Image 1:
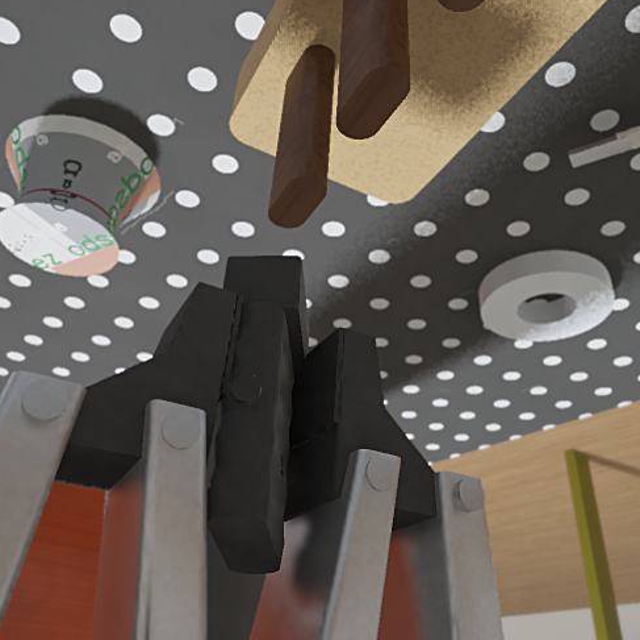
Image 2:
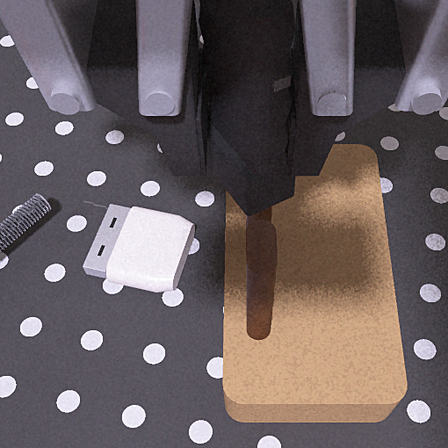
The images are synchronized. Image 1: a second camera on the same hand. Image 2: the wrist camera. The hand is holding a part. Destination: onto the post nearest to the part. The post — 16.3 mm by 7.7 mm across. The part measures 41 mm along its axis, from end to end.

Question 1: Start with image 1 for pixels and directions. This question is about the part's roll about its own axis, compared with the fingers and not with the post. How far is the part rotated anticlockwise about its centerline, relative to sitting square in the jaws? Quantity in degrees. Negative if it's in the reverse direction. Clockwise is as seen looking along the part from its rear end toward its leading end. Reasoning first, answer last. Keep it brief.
Across its leading end, its midline runs from (236, 295) to (306, 294)
Square in the fingers, that would run from (238, 284) to (302, 306)
So it's rolled about 31° anticlockwise
Answer: 31
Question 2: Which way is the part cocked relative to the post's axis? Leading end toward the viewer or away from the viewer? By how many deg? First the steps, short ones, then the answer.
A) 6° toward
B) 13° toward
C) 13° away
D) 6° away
If it were straight, the part would be seen about 57° from end-on
It's seen about 51° from end-on
Its rear end leans 57 - 51 = 6° toward the viewer, so its leading end points away from the viewer
Answer: D
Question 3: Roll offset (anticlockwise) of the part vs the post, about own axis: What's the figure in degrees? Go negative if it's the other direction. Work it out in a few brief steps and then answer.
Across its leading end, its midline runs from (236, 295) to (306, 294)
Matched to the post, that would run from (238, 284) to (302, 306)
So it's rolled about 31° anticlockwise
Answer: 31
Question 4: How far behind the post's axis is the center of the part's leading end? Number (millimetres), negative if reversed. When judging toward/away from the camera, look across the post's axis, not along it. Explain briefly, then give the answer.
Image 1: leading end at (271, 295), post at (296, 203)
Image 2: leading end at (247, 177), post at (261, 246)
Let g be the gap along the axis, d the offset away from image 1's camera, and s the offset to the right in image 1
s ≈ -2.7 mm
In image 1 it looks 15.6 mm out along the axis: 0.75 g + 0.66 d + 0.01 s = 15.6
In image 2 it looks 14.6 mm out along the axis: 0.55 g - 0.76 d + 0.34 s = 14.6
Solving: g = 23.7 mm, d = -3.3 mm
Answer: -3.3
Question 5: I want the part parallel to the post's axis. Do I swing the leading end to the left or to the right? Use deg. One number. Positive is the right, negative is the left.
1
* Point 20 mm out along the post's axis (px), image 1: (287, 289)
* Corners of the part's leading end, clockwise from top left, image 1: (226, 254), (301, 253), (309, 330), (244, 331)
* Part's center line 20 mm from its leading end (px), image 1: (260, 401)
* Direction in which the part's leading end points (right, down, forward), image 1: [0.00, -0.75, 0.66]
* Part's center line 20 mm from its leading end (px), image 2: (245, 97)
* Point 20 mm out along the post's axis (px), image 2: (263, 195)
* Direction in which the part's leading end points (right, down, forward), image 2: [0.02, 0.53, 0.85]
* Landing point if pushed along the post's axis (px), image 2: (246, 239)
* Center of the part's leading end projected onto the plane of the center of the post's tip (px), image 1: (283, 190)
